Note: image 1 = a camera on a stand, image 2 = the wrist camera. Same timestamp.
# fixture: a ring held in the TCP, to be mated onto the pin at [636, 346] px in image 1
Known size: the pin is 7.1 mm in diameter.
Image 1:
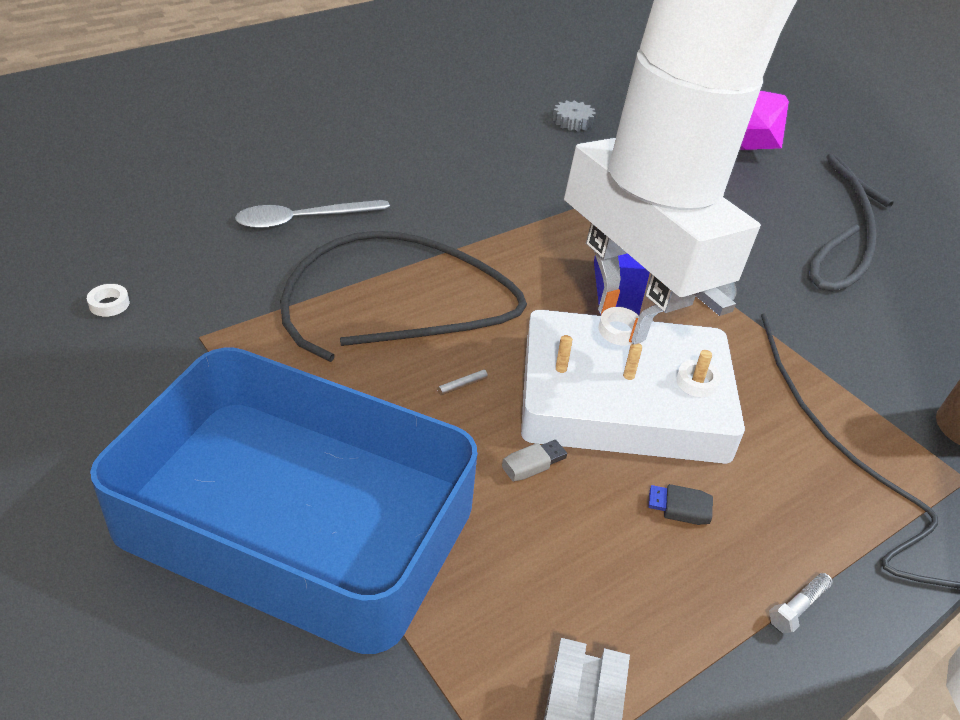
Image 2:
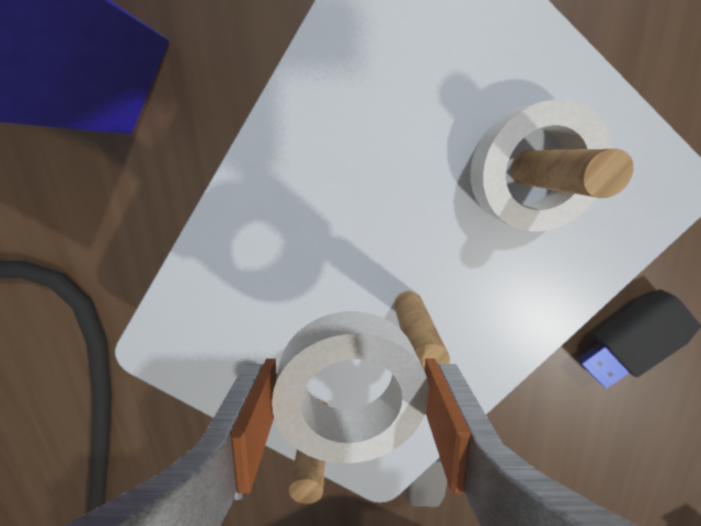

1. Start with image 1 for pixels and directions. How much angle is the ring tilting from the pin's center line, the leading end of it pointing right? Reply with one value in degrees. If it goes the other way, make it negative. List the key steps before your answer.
Leading end at [618, 330]
10 mm back along its center line: [622, 318]
If it were straight, that would be at [621, 317]
The difference has a component of 1.2 px right
At about 1.77 px/mm, that's 1.2 / 1.77 = 0.7 mm
Its rear end leans asin(0.7 / 10) = 4° that way, so its leading end points left
So: -4
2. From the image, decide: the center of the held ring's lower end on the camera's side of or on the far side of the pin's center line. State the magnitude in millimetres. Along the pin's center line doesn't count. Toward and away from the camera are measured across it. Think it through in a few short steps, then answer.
Image 1: leading end at [618, 330], pin at [636, 346]
Image 2: leading end at [348, 372], pin at [430, 361]
Let g be the gap along the axis, d the offset away from image 1's camera, and s the offset to the right in image 1
s ≈ -11.8 mm
In image 1 it looks 6.3 mm out along the axis: 0.77 g + 0.64 d + 0.01 s = 6.3
In image 2 it looks -2.5 mm out along the axis: 0.61 g - 0.74 d - 0.28 s = -2.5
Solving: g = 1.1 mm, d = 8.7 mm
So: far side, 8.7 mm
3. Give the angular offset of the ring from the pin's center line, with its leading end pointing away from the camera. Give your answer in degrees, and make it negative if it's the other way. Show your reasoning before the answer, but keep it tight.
If it were straight, the ring would be seen about 51° from end-on
It's seen about 48° from end-on
Its rear end leans 51 - 48 = 3° towards the camera, so its leading end points away from the camera
So: +3
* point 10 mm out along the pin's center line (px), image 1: [639, 333]
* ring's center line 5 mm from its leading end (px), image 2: [350, 392]
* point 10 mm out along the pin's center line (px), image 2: [446, 402]
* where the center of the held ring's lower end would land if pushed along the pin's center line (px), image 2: [348, 368]
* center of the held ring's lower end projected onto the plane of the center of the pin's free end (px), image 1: [618, 332]
